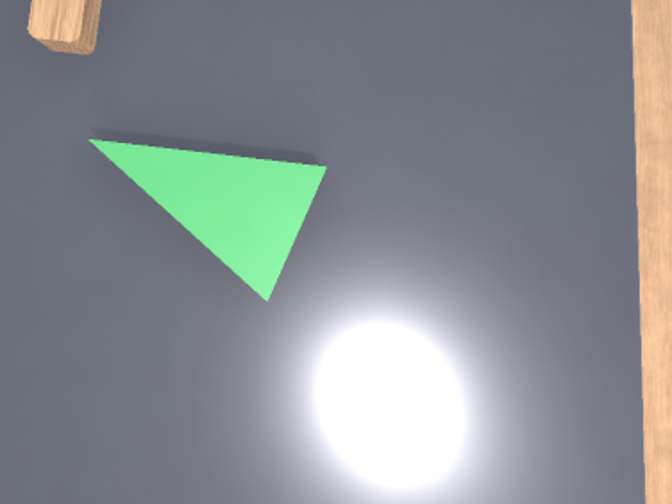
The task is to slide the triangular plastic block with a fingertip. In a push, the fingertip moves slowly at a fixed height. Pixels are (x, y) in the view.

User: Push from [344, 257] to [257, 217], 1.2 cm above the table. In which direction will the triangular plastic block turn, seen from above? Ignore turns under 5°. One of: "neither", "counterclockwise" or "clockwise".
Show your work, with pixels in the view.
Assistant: In the view, it goes mostly left.
The center of mass is at [228, 202].
The push's line passes through the center of mass.
Pushing left, through the center of mass, slides it with almost no turn.
Answer: neither
